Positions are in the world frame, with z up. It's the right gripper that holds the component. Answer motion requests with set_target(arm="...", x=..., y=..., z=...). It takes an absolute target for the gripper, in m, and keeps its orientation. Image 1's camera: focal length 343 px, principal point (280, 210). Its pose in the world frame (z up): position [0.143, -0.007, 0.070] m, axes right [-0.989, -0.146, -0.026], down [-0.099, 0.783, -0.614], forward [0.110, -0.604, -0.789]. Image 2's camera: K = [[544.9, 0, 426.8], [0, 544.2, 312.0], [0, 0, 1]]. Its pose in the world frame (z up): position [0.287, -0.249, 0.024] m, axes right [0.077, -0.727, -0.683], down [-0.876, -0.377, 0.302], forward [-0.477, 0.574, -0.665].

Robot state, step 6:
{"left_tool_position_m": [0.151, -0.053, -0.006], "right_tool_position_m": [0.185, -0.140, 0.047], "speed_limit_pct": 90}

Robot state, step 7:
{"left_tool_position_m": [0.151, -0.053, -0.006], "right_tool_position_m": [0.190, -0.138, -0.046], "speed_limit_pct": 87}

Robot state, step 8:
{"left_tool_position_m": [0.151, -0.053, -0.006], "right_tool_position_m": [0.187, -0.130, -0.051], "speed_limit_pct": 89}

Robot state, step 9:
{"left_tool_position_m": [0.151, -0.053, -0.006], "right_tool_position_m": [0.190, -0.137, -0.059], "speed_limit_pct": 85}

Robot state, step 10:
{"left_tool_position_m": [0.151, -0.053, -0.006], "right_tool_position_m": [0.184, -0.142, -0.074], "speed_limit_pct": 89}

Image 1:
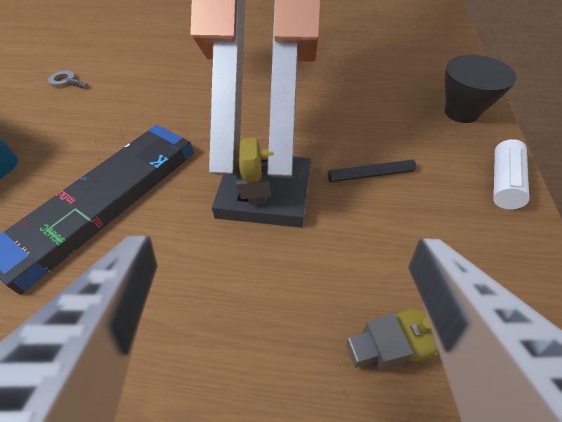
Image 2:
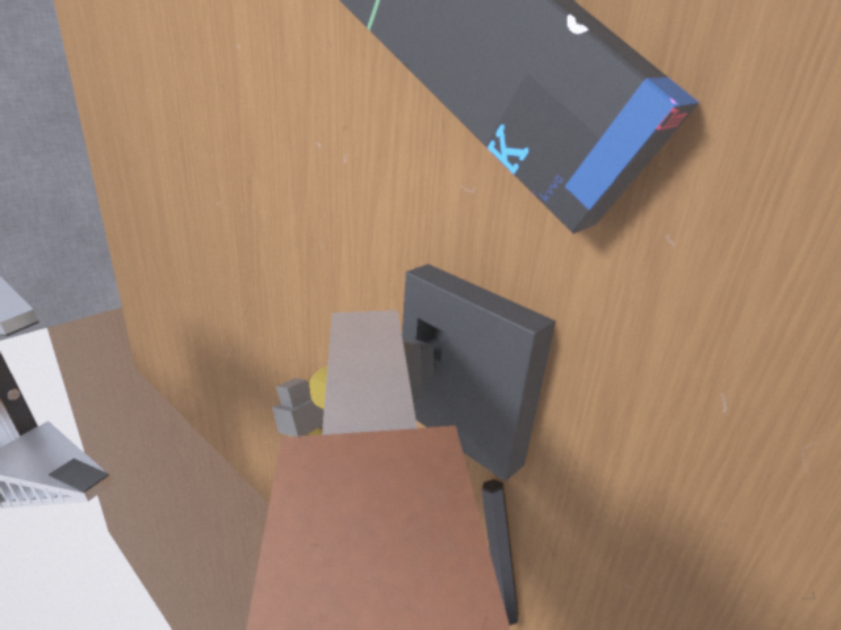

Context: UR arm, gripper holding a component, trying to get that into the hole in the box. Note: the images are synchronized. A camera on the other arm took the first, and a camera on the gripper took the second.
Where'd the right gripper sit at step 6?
[0.185, -0.140, 0.047]
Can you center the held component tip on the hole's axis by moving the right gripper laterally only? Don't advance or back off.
set_target(arm="right", x=0.191, y=-0.144, z=-0.074)
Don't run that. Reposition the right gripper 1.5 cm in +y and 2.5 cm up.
set_target(arm="right", x=0.184, y=-0.127, z=-0.049)
